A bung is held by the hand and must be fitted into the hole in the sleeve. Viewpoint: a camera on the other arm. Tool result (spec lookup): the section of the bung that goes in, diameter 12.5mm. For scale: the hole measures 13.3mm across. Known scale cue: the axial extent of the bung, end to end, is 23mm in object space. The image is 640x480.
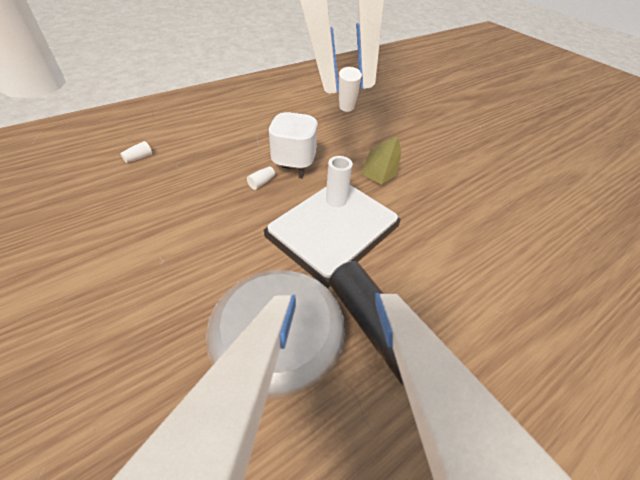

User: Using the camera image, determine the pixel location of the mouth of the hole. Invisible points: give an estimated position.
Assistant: [340, 163]
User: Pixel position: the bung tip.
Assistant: [346, 106]
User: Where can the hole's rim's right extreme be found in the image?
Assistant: [349, 164]
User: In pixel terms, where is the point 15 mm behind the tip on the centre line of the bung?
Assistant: [349, 86]
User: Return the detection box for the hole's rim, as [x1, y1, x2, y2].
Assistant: [331, 157, 349, 168]
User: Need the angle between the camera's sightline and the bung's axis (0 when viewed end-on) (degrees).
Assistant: 51
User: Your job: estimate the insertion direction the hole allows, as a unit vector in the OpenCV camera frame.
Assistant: [-0.06, 0.67, 0.74]
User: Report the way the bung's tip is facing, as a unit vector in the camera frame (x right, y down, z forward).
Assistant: [-0.04, 0.50, 0.86]
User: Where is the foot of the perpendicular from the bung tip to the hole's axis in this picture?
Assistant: [346, 106]
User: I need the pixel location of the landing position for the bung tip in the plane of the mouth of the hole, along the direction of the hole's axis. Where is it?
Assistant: [340, 163]
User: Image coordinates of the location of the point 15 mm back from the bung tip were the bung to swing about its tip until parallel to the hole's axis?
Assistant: [349, 83]
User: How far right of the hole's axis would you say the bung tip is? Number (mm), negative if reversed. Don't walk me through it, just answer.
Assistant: 0.0
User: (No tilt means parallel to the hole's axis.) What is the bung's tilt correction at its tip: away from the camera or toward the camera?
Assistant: The tip needs 12° toward the camera.
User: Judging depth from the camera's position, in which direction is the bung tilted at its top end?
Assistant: Toward the camera's position
